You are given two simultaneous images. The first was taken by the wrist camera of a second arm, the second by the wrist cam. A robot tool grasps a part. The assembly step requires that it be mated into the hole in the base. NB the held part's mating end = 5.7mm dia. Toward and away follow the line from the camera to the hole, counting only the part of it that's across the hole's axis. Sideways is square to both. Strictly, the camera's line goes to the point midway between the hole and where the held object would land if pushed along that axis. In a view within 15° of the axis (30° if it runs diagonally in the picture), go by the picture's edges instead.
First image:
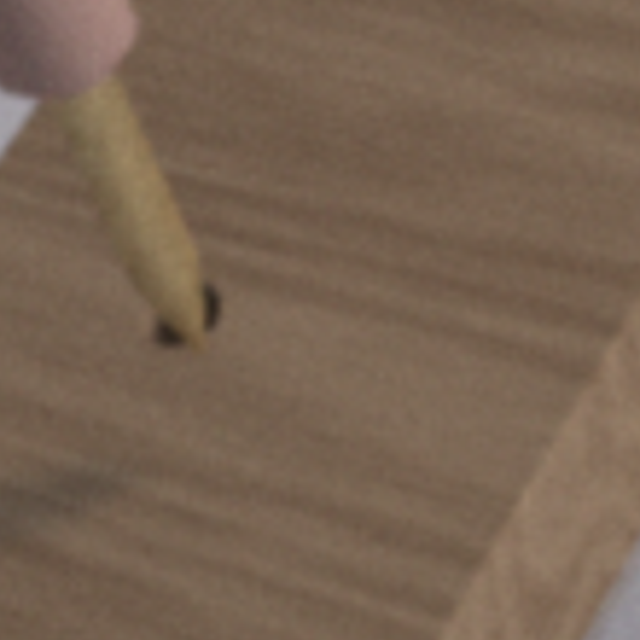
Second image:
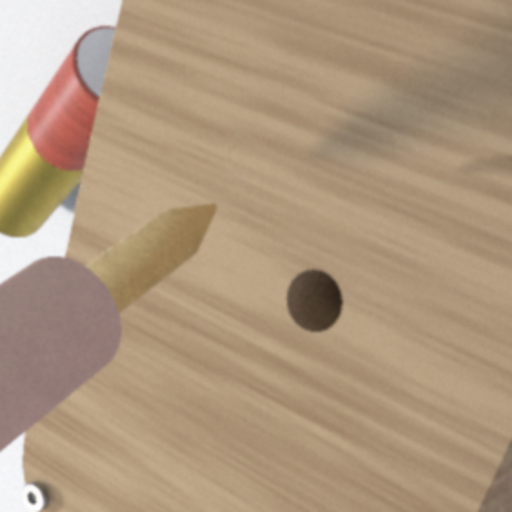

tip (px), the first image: [202, 352]
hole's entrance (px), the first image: [181, 312]
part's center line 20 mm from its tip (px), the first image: [112, 156]
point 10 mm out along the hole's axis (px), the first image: [146, 240]
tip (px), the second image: [213, 207]
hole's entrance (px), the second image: [314, 300]
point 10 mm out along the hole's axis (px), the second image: [265, 314]
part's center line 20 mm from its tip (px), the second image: [122, 274]
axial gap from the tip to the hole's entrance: 9.5 mm
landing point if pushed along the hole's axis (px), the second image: [261, 199]
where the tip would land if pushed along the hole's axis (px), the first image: [234, 420]

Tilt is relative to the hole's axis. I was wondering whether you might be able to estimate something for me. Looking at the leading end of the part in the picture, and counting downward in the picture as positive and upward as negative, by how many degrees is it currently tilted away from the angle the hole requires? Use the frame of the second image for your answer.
-15°

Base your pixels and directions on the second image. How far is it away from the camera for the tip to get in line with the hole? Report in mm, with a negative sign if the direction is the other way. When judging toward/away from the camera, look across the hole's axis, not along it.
-4.3

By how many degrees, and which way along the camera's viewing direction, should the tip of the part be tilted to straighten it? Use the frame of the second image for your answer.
4° toward the camera

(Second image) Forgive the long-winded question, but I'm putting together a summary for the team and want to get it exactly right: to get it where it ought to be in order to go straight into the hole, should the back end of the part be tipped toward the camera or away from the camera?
Away

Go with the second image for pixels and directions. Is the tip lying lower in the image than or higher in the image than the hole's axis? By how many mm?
12.7 mm higher

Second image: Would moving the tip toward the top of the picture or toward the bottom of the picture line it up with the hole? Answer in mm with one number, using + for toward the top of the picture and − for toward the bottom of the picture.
-12.7

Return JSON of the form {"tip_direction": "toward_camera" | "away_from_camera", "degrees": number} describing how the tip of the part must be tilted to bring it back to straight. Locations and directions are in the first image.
{"tip_direction": "away_from_camera", "degrees": 16}
